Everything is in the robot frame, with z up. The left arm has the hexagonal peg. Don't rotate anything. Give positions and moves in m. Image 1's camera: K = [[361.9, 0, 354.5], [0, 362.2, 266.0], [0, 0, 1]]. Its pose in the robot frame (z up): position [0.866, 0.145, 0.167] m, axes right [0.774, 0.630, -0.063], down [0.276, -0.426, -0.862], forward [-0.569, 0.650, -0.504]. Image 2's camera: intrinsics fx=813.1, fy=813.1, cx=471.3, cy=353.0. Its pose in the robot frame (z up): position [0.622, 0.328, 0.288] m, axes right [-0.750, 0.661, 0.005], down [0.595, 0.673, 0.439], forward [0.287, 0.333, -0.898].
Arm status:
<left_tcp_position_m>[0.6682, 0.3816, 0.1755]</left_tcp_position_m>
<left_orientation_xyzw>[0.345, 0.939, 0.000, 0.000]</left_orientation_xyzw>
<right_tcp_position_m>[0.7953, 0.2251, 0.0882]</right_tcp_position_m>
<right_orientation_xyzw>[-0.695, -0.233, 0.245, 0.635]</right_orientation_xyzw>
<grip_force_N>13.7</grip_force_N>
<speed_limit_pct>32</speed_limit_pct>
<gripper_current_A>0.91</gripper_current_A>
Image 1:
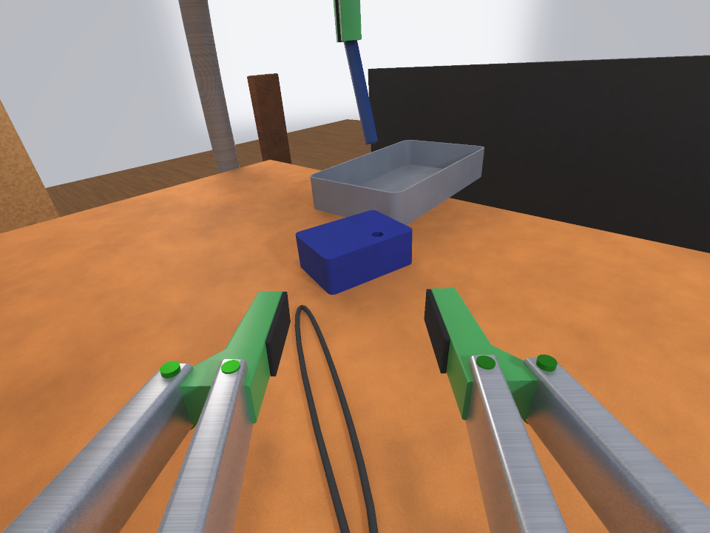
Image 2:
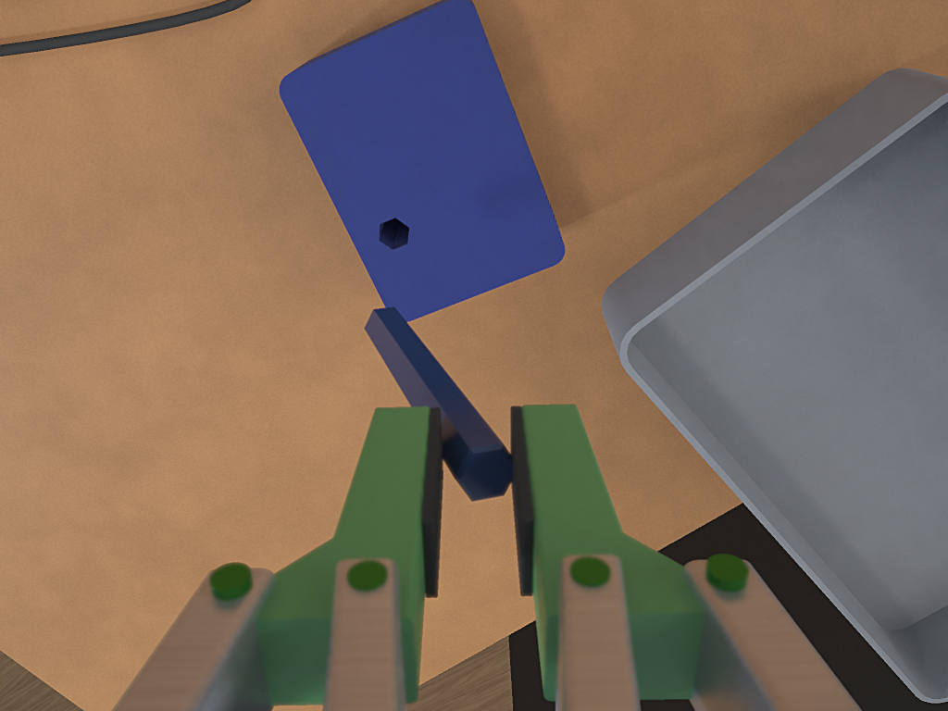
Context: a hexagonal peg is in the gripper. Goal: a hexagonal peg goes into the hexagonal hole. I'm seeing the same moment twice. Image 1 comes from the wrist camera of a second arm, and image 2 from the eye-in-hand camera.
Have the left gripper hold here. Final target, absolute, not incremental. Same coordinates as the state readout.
[0.6682, 0.3816, 0.1755]
